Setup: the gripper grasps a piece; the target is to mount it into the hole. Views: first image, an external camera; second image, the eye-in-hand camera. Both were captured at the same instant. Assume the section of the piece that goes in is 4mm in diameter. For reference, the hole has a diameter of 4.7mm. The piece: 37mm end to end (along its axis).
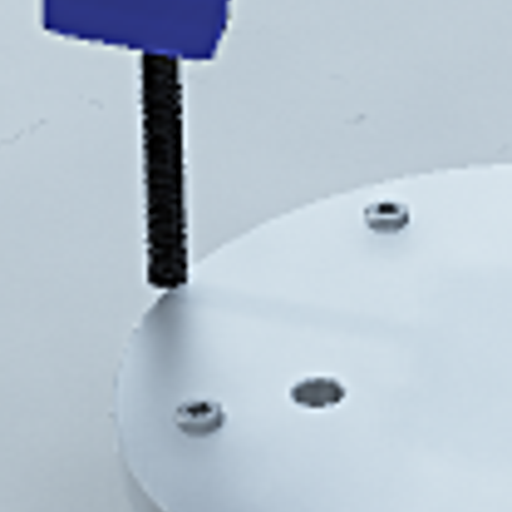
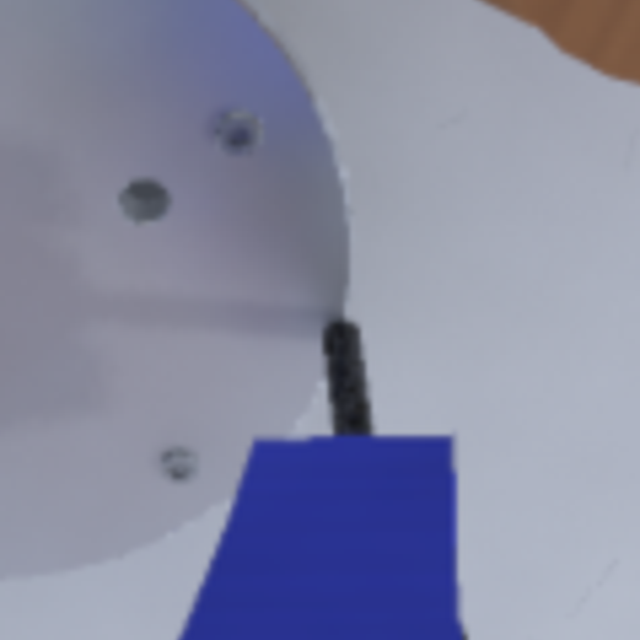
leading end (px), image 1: (168,281)
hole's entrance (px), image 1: (318,391)
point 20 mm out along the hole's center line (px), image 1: (310,199)
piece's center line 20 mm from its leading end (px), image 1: (160,84)
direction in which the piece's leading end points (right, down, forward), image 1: [0.02, 0.96, 0.29]
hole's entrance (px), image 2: (143,202)
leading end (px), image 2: (340,331)
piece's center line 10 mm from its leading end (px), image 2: (349,399)
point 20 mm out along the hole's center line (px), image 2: (130,318)
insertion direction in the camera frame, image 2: [-0.18, -0.71, 0.68]
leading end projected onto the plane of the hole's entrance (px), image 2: (340,327)
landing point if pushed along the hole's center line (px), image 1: (168,288)
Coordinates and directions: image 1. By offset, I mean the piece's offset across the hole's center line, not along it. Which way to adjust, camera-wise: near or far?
Near.
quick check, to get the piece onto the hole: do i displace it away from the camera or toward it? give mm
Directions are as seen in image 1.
toward the camera, 20 mm
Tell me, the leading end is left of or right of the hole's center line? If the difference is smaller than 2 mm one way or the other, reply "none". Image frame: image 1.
left
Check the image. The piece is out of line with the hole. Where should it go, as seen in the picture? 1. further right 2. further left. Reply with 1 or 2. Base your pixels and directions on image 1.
1
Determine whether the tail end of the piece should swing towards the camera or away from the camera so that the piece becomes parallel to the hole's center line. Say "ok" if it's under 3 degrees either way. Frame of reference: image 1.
towards
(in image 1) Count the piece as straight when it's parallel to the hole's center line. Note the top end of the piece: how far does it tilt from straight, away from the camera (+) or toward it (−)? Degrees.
7°
